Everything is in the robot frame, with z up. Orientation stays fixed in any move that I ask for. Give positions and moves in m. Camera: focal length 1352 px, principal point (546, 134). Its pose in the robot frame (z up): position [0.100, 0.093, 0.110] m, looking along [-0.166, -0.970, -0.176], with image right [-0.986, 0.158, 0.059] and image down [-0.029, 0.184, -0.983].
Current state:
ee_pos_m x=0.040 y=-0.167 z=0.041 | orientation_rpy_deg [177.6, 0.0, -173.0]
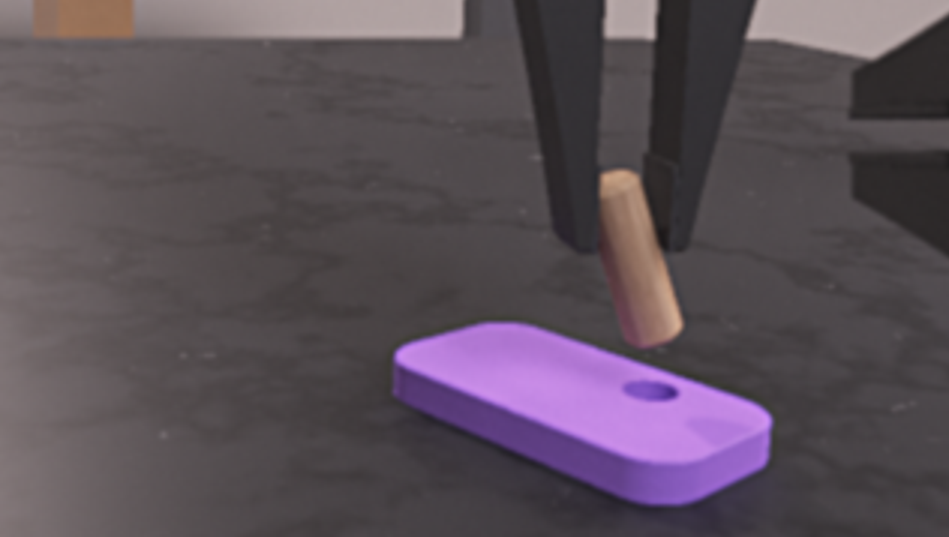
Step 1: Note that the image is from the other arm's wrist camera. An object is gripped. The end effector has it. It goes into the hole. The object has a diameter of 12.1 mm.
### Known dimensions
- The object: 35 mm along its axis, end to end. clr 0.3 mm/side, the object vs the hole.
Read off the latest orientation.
[177.6, 0.0, -173.0]

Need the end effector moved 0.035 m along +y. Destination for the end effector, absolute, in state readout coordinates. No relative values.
x=0.040 y=-0.132 z=0.041
